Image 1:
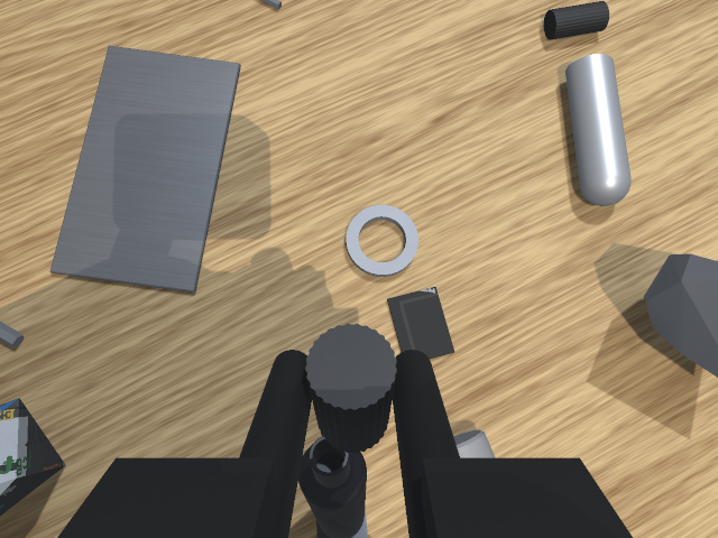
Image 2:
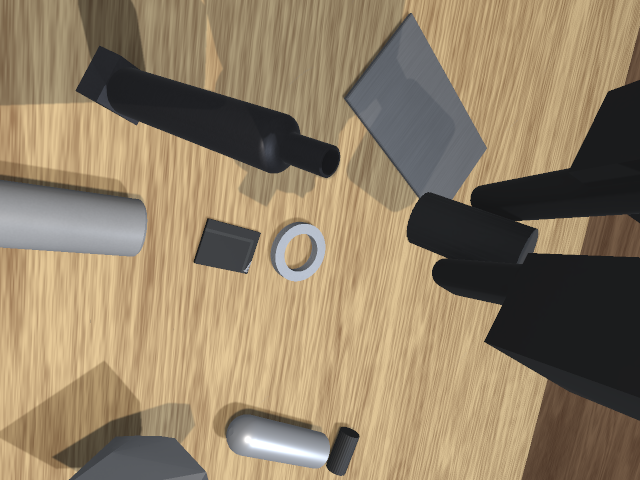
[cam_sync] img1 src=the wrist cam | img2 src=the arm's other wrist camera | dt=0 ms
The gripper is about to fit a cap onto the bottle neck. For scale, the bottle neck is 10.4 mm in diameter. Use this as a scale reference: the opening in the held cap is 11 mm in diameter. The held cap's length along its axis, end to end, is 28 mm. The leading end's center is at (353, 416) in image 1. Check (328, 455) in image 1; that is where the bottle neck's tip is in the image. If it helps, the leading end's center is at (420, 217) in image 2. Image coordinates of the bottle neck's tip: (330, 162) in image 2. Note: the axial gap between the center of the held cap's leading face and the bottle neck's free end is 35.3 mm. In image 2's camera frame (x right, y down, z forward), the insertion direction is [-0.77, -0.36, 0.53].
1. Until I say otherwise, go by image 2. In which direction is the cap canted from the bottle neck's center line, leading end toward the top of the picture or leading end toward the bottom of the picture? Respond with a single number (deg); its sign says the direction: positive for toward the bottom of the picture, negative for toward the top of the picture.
0

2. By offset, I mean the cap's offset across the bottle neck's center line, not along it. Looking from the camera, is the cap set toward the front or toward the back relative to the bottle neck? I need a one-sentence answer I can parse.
It is set toward the front.

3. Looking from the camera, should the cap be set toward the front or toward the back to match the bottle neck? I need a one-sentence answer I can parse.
It should be set toward the back.
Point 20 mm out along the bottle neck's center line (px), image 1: (324, 434)
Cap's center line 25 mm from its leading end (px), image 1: (351, 372)
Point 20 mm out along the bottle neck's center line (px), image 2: (384, 180)
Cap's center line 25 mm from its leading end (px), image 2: (511, 252)
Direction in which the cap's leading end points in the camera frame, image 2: [-0.77, -0.36, 0.53]
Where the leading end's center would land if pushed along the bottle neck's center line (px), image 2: (319, 179)
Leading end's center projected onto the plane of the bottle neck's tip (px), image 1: (354, 456)

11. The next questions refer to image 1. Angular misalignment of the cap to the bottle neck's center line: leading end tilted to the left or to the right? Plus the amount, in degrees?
0°

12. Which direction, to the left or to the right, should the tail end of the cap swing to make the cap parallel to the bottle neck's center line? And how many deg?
0°
